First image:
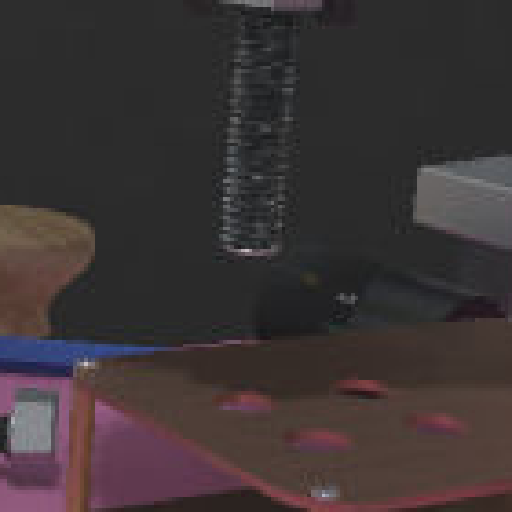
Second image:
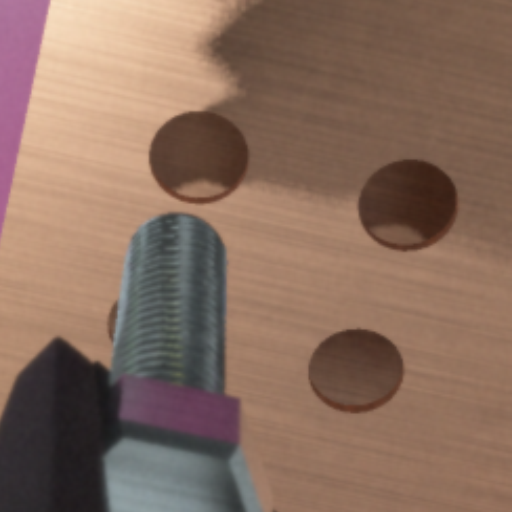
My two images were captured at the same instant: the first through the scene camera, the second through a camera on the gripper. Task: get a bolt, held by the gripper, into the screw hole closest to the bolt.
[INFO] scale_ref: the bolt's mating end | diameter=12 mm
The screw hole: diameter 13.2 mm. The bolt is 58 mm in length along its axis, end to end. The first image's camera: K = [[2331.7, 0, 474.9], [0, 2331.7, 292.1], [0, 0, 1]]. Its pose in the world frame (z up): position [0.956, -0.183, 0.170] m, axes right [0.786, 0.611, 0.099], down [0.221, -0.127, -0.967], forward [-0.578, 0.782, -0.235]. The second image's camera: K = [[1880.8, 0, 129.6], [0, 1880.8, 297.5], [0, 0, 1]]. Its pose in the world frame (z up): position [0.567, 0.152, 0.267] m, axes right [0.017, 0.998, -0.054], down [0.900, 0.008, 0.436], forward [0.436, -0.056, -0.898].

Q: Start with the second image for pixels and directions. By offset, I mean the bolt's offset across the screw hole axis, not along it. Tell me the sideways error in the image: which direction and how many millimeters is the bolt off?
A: Left, 2.0 mm
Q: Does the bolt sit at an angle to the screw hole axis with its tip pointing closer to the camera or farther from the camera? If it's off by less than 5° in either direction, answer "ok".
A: ok
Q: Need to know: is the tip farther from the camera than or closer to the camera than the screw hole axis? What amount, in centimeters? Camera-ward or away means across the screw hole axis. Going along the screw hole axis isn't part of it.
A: 0.01 cm closer
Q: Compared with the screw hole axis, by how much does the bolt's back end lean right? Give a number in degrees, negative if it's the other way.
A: 0
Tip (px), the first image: (250, 248)
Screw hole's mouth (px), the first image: (245, 402)
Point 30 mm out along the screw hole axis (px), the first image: (257, 255)
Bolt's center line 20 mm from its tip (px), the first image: (258, 147)
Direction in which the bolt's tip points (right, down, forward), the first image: [-0.10, 0.97, 0.23]
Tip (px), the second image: (176, 256)
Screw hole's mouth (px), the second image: (198, 158)
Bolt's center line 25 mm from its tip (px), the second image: (168, 355)
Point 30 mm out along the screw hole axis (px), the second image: (193, 252)
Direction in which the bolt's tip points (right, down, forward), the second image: [0.05, -0.44, 0.90]
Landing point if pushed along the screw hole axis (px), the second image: (183, 156)
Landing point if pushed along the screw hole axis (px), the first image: (238, 403)
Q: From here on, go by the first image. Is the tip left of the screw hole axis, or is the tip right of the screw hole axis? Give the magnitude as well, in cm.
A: 0.15 cm left
